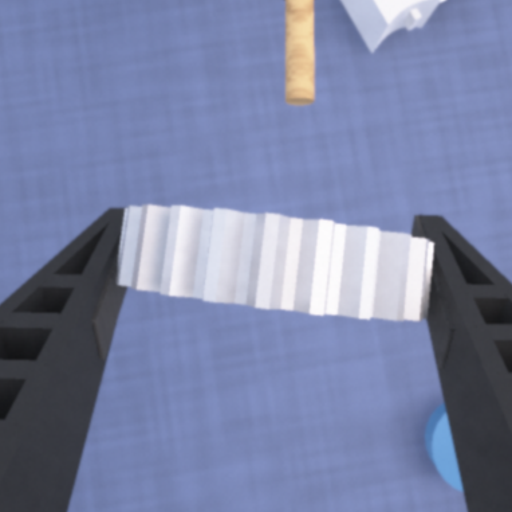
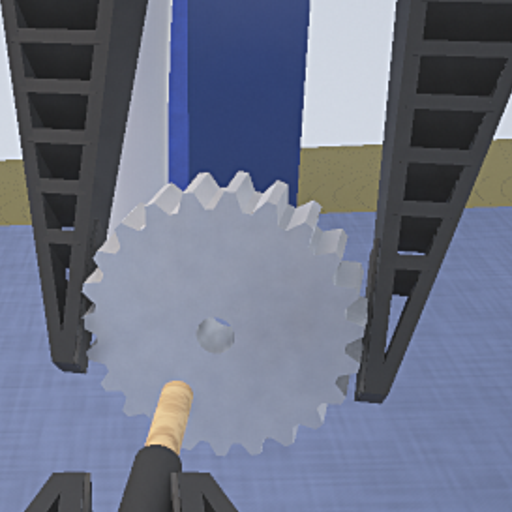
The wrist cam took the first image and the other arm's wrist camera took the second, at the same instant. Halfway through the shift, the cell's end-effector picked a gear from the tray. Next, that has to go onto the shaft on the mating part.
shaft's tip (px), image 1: (299, 101)
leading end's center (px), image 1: (278, 228)
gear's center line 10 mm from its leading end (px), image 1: (271, 286)
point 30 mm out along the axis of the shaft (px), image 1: (300, 273)
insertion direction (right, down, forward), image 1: [0.00, -0.99, 0.11]
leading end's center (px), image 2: (215, 335)
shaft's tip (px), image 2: (177, 394)
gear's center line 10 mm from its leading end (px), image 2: (226, 313)
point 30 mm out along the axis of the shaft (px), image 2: (199, 315)
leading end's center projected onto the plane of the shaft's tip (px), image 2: (201, 397)
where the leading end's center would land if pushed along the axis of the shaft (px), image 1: (278, 101)

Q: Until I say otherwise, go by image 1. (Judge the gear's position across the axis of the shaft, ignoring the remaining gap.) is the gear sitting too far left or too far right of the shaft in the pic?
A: too far left

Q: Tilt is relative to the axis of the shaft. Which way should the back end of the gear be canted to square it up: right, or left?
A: It should be canted right.

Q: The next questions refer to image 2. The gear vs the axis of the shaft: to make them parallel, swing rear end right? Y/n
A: no

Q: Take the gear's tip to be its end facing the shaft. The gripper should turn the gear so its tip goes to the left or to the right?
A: So the tip goes to the right.
